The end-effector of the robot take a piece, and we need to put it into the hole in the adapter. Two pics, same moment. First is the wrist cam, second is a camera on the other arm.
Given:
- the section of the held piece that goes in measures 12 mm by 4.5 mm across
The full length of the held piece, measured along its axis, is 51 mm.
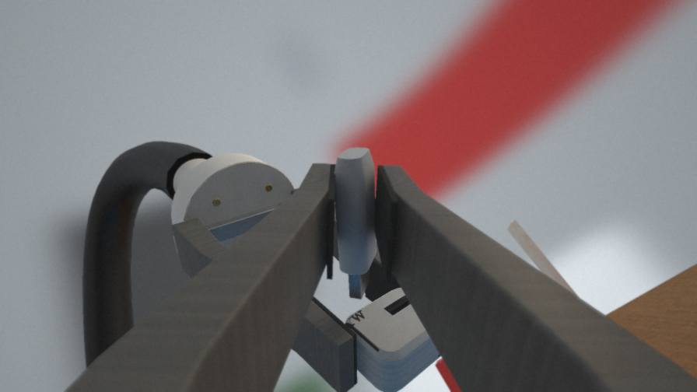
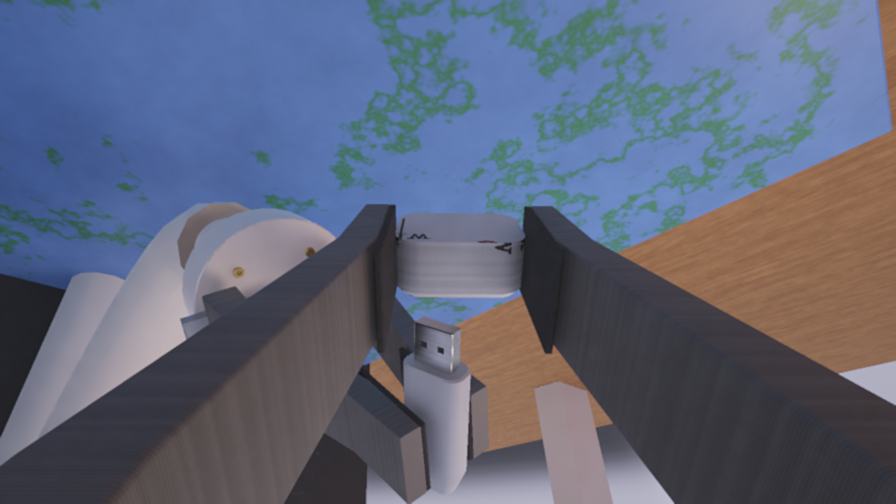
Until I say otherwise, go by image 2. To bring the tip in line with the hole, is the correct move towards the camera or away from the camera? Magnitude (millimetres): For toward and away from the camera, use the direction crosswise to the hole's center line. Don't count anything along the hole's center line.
10.6 mm away
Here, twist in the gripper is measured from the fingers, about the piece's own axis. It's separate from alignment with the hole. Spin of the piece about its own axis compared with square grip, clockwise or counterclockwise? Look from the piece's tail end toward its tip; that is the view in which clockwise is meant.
Clockwise
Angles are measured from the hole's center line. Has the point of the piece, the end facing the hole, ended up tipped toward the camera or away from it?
Away from it
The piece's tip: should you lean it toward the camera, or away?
toward
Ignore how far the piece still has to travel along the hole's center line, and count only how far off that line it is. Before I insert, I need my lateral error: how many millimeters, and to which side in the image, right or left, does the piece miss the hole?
10.2 mm, left
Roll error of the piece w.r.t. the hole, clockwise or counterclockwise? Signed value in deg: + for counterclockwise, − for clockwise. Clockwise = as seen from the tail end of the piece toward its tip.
33
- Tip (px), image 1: (359, 289)
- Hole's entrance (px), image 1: (399, 304)
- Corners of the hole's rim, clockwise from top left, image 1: (383, 308), (406, 294), (415, 300), (392, 315)
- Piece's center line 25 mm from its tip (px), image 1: (357, 228)
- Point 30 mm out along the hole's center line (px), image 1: (402, 234)
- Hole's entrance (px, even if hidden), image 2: (476, 285)
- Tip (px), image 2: (437, 324)
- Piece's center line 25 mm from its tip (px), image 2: (435, 404)
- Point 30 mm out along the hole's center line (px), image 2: (472, 375)
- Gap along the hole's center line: 6.8 mm
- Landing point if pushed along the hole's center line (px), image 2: (437, 301)
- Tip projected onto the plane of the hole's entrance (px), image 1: (360, 303)
